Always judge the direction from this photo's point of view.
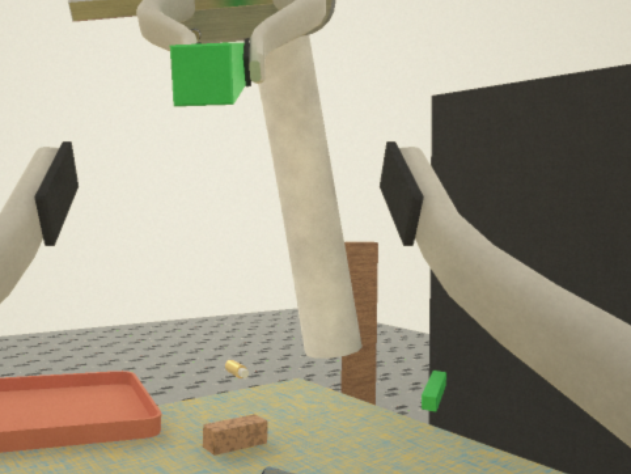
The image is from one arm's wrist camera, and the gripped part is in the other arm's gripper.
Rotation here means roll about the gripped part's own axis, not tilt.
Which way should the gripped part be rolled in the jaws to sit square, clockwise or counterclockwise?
counterclockwise
